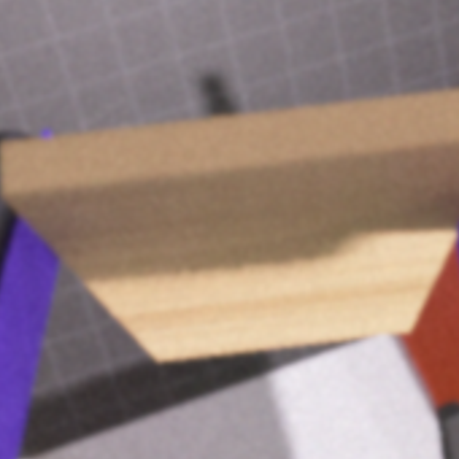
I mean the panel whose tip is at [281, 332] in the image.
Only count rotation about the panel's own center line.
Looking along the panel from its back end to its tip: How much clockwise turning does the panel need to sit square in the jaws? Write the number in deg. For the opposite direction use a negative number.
6
